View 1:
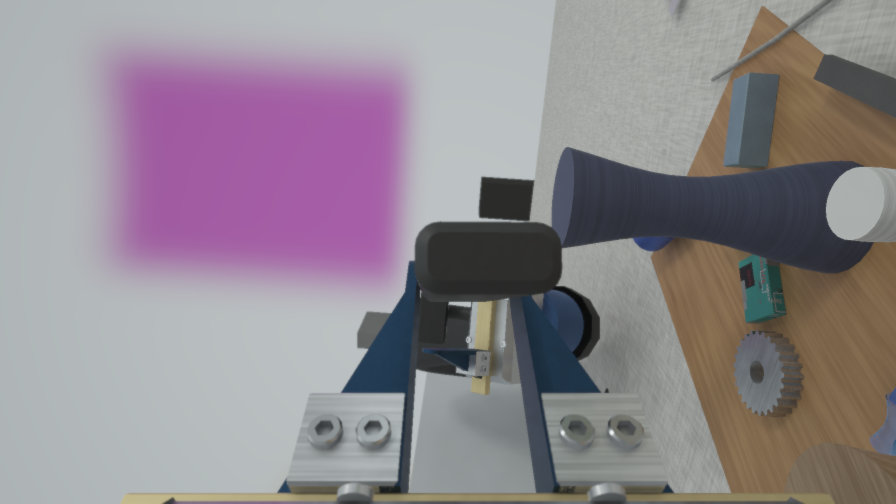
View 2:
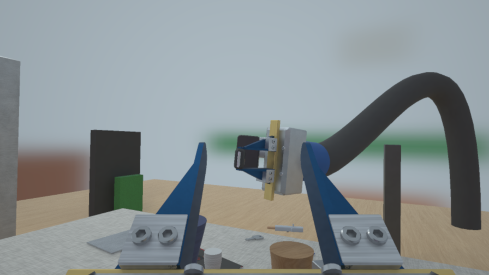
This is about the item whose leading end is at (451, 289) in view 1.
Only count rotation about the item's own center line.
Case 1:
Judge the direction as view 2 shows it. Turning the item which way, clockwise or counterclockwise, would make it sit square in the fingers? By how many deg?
0°

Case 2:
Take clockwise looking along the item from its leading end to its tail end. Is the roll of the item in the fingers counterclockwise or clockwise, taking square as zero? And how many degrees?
0°

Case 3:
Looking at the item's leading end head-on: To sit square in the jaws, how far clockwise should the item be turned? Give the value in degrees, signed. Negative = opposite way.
0
